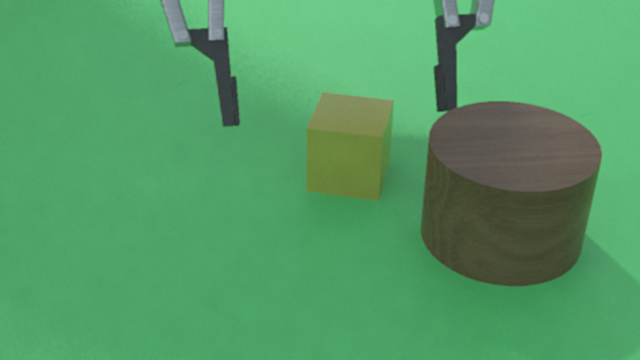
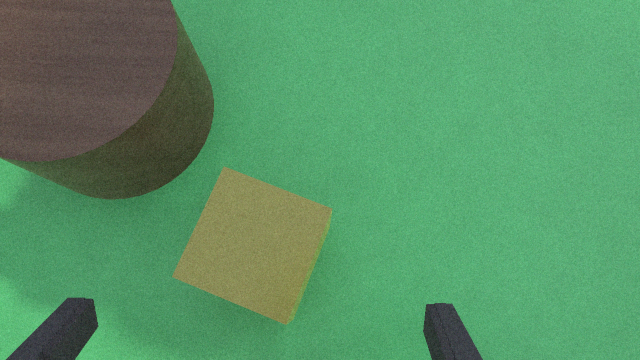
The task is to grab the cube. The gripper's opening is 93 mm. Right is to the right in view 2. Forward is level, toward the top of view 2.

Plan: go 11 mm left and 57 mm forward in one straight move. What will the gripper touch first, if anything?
The wooden cylinder
